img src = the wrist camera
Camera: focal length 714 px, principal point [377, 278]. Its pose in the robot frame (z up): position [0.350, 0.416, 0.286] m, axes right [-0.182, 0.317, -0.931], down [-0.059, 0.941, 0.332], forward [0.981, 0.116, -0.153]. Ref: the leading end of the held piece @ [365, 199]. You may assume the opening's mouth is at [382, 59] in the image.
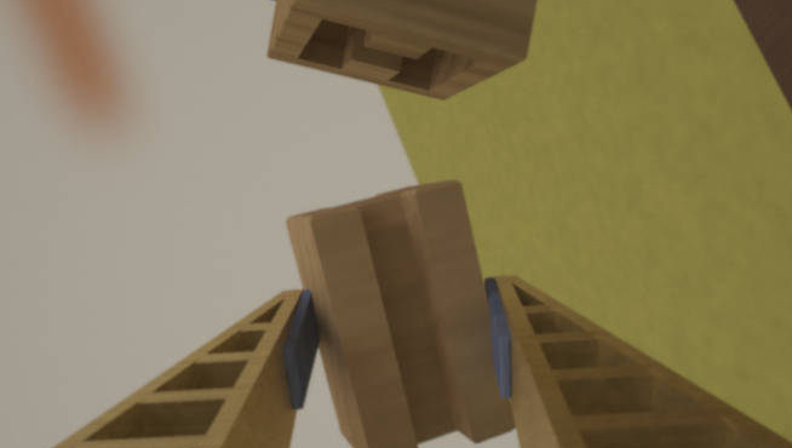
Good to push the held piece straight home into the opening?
No. Swing the held piece's back end 24° left and 6° to the near side, pivoting on its tip. Move the held piece 1 mm left and 2 mm to the near side. Then slide it straight in.

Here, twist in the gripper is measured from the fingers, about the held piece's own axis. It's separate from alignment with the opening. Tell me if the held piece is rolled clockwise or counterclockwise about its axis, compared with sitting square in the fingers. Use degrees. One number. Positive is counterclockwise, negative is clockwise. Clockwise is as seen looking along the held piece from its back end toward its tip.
-20

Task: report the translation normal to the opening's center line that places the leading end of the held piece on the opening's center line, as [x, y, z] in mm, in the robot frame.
[-1.8, -0.8, 1.5]

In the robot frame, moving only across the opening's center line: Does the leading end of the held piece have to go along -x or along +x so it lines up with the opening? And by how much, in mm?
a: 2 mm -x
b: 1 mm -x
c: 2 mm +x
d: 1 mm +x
a

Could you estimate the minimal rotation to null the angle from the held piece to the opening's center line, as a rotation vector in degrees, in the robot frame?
[24, -1, 2]

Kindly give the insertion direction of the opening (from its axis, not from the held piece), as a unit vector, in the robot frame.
[0.00, -0.88, -0.48]
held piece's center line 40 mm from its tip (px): [412, 392]
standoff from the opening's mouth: 27 mm
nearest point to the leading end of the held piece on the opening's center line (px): [358, 197]
